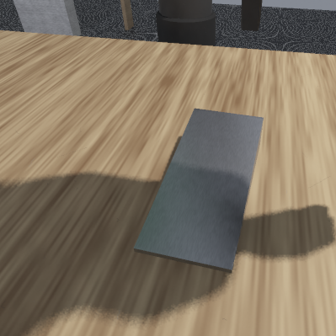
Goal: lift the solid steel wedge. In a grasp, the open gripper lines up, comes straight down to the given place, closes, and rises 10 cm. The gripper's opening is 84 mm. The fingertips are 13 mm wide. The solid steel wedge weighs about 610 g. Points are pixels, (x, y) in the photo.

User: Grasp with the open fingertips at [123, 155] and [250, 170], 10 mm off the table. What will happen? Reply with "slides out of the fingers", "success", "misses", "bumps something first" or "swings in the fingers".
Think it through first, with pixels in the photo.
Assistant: Way in: a finger hits the solid steel wedge at [255, 157].
Answer: bumps something first
